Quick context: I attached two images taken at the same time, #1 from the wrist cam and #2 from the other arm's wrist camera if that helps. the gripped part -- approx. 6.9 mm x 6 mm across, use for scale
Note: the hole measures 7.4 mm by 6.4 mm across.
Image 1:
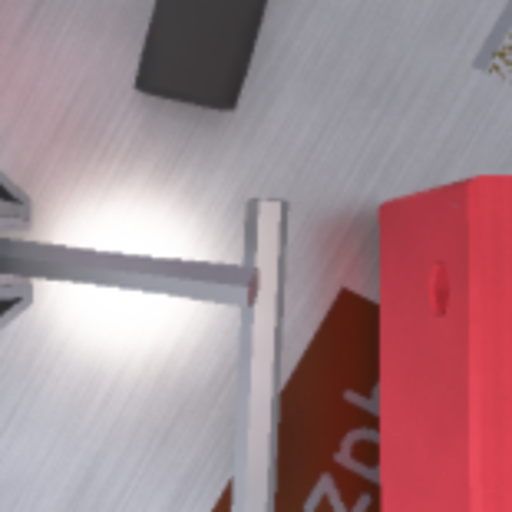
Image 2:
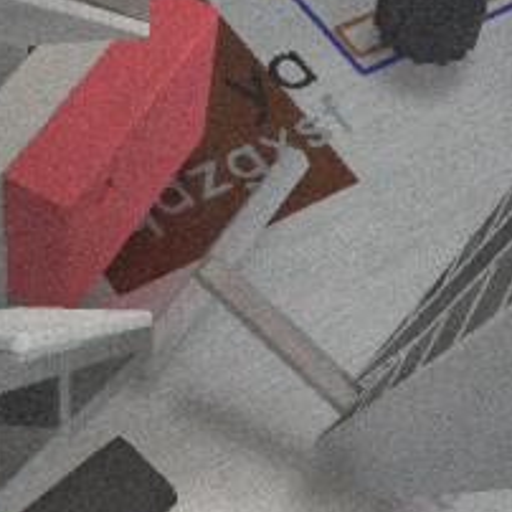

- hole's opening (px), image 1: [438, 289]
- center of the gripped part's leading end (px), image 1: [255, 287]
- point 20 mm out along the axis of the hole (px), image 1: [279, 289]
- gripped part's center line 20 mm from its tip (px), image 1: [122, 270]
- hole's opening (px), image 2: [105, 193]
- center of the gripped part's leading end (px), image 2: [204, 263]
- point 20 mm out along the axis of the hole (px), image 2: [196, 240]
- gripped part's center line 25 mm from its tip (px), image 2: [299, 352]
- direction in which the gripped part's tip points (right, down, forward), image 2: [-0.72, -0.67, 0.17]
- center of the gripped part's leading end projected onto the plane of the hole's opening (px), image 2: [104, 211]
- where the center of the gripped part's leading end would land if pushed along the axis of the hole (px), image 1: [424, 287]

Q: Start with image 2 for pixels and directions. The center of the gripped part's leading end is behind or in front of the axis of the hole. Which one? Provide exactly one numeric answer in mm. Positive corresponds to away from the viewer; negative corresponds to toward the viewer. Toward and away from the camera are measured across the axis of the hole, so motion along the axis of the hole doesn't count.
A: 4.8

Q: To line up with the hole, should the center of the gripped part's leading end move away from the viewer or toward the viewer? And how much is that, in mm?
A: 4.8 mm toward

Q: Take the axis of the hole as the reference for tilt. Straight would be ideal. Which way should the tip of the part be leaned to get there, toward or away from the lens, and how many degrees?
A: Away from the lens, 10°

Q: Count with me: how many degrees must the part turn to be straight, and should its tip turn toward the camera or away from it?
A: 10 degrees, away from the camera.

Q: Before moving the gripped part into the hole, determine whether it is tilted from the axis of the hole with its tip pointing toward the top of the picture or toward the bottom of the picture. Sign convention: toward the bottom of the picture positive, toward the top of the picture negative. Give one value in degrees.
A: -15

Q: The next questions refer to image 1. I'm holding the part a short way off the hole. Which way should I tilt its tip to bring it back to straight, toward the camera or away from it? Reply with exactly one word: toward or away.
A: away
